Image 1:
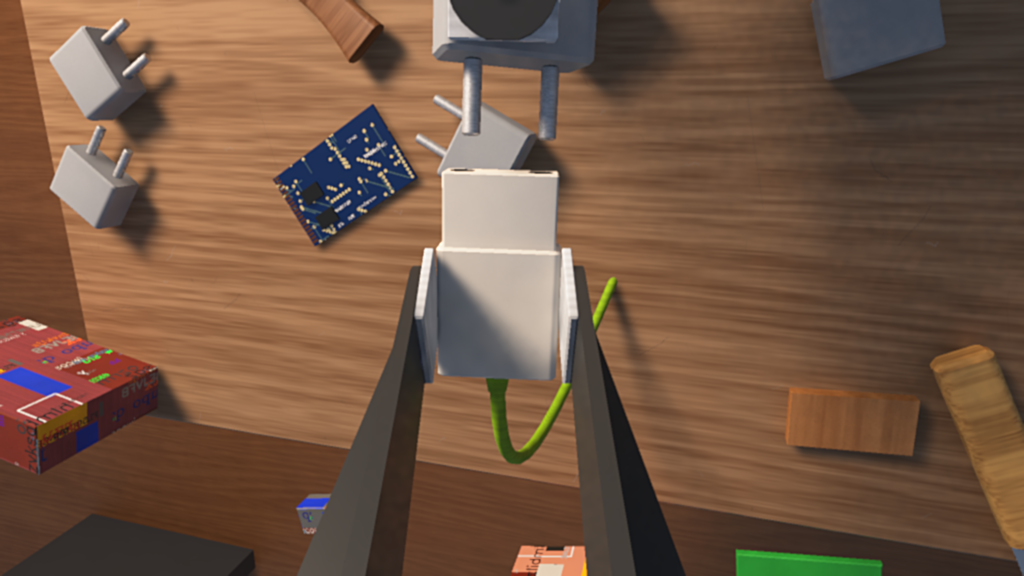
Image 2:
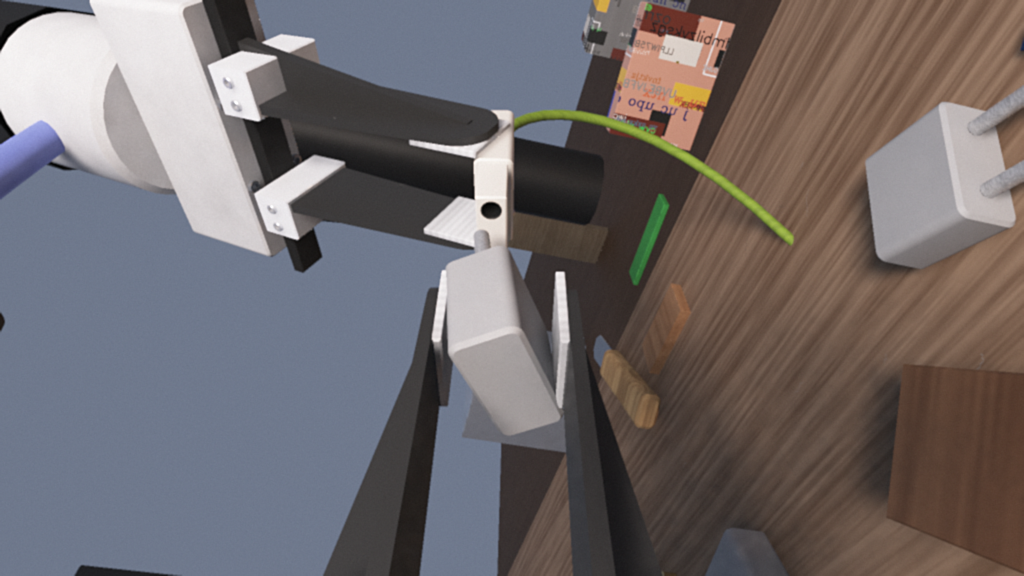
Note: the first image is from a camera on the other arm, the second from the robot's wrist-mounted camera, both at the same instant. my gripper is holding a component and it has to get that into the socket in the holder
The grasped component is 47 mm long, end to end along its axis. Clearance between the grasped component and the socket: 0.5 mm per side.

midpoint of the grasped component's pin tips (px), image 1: (509, 137)
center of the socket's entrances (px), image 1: (501, 171)
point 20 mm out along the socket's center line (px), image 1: (503, 84)
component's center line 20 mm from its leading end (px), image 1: (513, 50)
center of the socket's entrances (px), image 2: (491, 238)
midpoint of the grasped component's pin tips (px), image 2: (493, 259)
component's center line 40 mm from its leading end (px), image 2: (507, 366)
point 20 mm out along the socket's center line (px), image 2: (488, 282)
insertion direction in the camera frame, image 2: [0.01, -0.65, 0.76]
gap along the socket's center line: 7.9 mm
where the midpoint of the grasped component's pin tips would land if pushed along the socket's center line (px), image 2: (494, 242)
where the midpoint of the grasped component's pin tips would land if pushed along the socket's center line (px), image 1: (508, 171)
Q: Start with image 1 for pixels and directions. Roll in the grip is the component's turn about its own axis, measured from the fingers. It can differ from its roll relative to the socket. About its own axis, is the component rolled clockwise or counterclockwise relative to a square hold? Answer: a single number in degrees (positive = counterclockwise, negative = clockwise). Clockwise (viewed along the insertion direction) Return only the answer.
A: 20
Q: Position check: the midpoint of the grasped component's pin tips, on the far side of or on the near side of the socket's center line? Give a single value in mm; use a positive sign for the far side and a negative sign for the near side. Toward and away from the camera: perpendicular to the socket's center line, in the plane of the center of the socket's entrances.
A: 0.7
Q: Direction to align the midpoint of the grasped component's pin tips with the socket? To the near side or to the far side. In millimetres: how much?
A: near side, 0.7 mm
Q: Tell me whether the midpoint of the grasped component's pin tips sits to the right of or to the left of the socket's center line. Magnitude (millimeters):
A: right, 1.8 mm
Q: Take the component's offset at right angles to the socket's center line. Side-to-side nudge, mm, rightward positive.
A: -1.8 mm
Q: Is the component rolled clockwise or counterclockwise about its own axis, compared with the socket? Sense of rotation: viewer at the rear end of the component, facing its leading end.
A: counterclockwise
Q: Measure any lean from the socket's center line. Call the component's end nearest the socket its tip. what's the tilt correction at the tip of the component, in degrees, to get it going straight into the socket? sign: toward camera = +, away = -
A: -7°
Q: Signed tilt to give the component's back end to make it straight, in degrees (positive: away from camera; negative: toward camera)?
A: -7°
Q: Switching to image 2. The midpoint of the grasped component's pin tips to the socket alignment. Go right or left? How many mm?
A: left, 0.9 mm
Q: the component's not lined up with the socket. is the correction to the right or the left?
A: to the left
